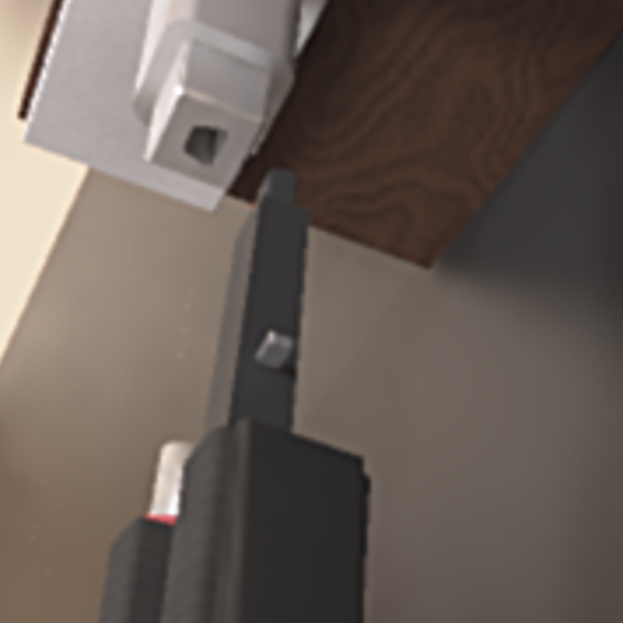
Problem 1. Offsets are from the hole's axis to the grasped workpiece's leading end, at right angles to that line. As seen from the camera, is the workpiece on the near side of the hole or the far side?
far

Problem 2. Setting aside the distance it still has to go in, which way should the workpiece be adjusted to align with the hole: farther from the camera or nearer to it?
Nearer

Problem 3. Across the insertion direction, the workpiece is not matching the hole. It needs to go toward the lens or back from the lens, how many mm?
Toward the lens, 3 mm.

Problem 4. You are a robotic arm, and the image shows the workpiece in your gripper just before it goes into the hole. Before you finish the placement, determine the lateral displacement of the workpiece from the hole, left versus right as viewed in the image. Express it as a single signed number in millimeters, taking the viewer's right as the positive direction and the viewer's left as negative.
+7 mm

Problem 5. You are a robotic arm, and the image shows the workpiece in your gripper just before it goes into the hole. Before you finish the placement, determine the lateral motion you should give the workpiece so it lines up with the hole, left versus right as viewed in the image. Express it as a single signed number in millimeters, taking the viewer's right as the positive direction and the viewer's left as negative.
-7 mm

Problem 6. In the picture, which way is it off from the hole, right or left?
right
